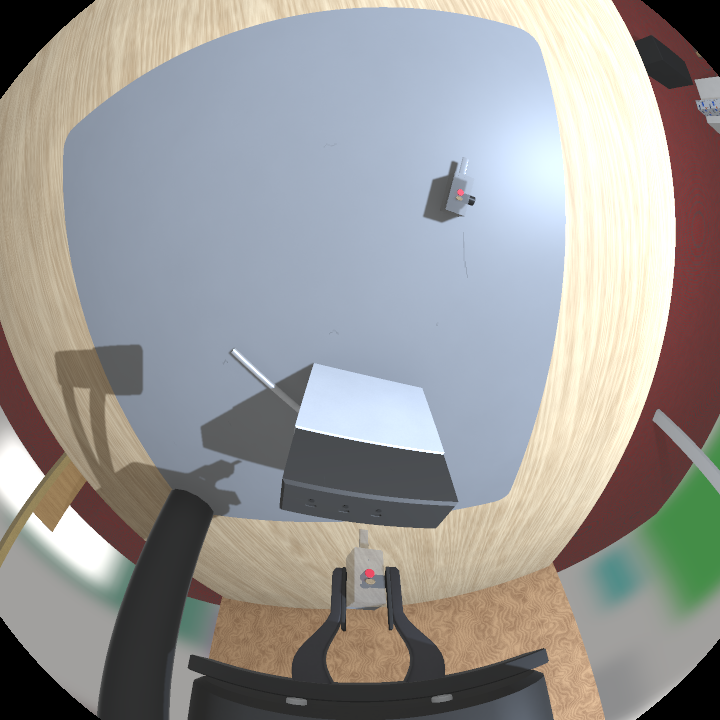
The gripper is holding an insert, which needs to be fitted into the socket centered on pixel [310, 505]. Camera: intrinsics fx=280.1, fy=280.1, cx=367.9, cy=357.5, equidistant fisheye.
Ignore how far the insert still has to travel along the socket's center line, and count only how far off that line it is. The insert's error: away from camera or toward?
Away from the camera.
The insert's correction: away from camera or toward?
Toward the camera.
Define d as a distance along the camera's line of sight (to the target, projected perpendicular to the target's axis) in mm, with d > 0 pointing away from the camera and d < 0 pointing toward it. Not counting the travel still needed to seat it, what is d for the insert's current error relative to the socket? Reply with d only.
9.8
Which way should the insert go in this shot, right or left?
It should go left.
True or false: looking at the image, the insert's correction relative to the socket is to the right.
False
